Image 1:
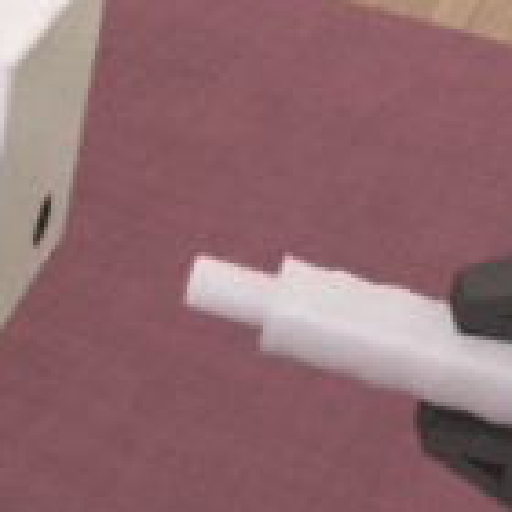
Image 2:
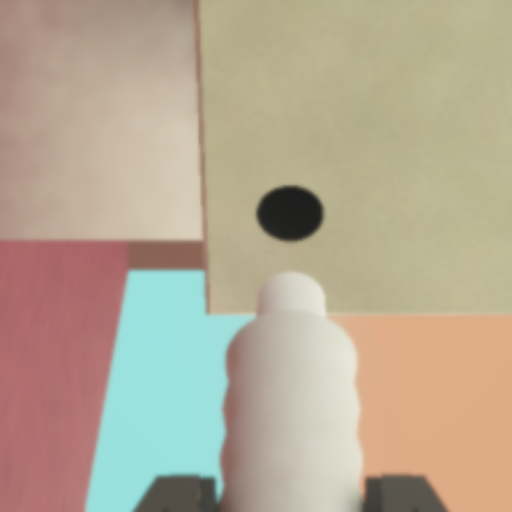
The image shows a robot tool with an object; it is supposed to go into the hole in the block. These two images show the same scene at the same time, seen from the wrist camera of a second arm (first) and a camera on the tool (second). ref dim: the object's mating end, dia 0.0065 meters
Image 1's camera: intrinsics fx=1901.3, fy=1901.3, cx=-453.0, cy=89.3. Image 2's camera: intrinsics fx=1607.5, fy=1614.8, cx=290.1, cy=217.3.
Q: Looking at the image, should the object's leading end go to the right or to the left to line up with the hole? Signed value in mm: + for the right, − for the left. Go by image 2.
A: 0.0
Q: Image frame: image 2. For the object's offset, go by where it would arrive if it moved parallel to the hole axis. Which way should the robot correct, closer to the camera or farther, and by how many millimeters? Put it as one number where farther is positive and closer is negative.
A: +3.9 mm
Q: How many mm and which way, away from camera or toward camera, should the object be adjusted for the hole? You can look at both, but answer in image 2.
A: 3.9 mm away from the camera.
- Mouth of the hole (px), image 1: [42, 221]
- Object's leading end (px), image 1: [192, 280]
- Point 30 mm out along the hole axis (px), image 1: [279, 289]
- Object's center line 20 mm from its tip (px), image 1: [361, 329]
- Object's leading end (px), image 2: [290, 298]
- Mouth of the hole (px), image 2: [290, 213]
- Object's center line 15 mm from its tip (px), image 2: [290, 399]
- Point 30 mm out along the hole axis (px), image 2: [290, 394]
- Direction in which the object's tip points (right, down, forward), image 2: [0.00, -0.56, 0.83]
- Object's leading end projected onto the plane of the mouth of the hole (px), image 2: [290, 183]
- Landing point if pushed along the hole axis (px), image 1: [33, 234]
